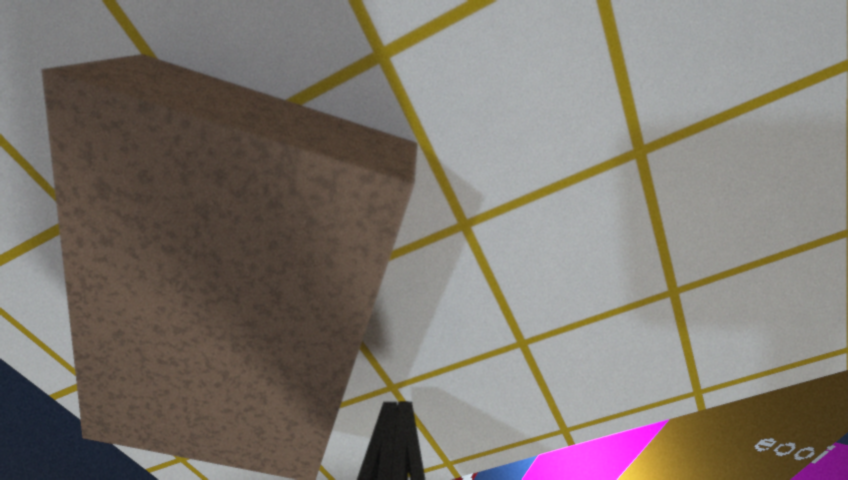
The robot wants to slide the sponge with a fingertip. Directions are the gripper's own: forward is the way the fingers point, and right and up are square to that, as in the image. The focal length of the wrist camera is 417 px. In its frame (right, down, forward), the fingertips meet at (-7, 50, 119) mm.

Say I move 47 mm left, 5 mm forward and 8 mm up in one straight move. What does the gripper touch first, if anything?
The sponge

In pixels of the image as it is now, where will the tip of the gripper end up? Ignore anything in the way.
(234, 383)

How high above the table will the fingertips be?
7 mm
